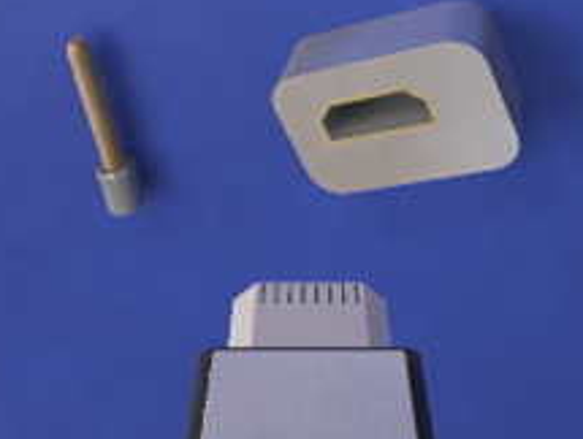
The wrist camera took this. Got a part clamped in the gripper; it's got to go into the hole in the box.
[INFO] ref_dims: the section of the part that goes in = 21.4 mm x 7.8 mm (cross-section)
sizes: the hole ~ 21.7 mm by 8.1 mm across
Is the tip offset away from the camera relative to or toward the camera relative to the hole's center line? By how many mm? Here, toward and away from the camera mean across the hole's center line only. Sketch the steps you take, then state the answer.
Tip at (309, 303), hole at (373, 115)
Gap along the axis ≈ 46.1 mm
Pushed straight in, it lands at (370, 107)
Its miss has a component of 6.2 px toward the camera
Scale that way ≈ 4.13 px/mm
Offset = 6.2 / 4.13 = 1.5 mm
Answer: toward, 1.5 mm
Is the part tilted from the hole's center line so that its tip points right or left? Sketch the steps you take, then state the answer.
Tip at (309, 303)
10 mm back along its center line: (309, 360)
If it were straight, that would be at (290, 364)
The difference has a component of 17.1 px right
At about 7.69 px/mm, that's 17.1 / 7.69 = 2.2 mm
Its back end leans asin(2.2 / 10) = 13° that way, so its tip points left
Answer: left
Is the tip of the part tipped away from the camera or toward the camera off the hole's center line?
away
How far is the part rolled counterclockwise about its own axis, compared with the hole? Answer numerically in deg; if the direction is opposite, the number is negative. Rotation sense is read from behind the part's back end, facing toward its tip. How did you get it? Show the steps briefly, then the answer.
Across its tip, its midline runs from (234, 303) to (385, 303)
Matched to the hole, that would run from (241, 326) to (379, 279)
So it's rolled about 24° clockwise
Answer: -24
